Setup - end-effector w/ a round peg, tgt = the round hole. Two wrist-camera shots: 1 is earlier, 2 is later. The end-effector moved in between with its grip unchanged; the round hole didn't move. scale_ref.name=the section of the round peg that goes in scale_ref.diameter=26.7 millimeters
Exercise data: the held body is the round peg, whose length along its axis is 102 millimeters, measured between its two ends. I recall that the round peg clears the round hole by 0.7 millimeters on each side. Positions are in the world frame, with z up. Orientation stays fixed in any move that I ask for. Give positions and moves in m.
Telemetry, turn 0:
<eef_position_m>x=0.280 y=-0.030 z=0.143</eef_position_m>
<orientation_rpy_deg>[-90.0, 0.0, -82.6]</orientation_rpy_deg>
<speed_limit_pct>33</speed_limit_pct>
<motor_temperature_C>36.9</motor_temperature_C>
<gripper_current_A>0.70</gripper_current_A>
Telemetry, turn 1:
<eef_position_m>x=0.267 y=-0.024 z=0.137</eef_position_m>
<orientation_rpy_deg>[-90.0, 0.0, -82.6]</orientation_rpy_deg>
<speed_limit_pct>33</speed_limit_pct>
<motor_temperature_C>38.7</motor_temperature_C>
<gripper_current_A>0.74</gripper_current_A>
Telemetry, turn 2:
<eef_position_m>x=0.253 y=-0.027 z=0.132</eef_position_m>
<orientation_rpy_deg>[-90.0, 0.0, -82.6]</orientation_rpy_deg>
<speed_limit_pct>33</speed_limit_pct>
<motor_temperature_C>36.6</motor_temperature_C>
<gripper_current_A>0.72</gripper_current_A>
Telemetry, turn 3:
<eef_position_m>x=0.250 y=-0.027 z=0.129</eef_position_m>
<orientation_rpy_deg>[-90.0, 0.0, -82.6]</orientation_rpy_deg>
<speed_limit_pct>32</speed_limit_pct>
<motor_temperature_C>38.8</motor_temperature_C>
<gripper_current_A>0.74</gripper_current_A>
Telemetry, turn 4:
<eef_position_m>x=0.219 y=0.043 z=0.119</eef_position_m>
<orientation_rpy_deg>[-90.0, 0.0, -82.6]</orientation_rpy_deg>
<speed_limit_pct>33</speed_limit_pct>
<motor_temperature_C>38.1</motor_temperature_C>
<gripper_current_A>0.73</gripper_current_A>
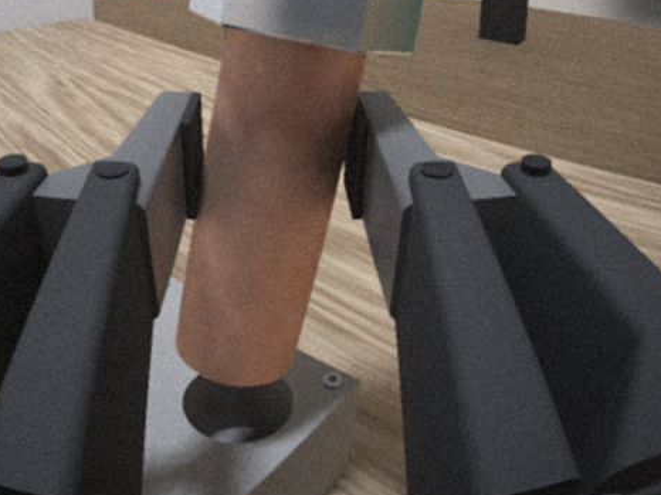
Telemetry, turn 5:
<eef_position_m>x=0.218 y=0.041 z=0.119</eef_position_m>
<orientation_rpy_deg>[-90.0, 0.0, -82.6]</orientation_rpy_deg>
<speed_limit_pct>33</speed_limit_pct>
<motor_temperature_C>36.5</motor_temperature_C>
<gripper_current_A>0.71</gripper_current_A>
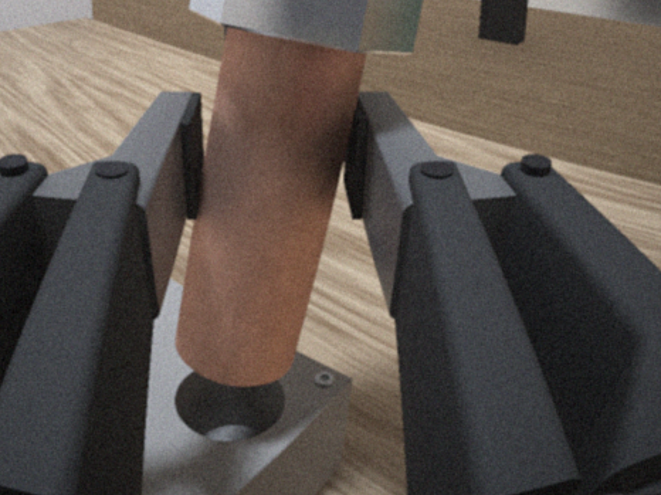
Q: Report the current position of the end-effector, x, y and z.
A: x=0.218 y=0.041 z=0.119
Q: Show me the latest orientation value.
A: [-90.0, 0.0, -82.6]
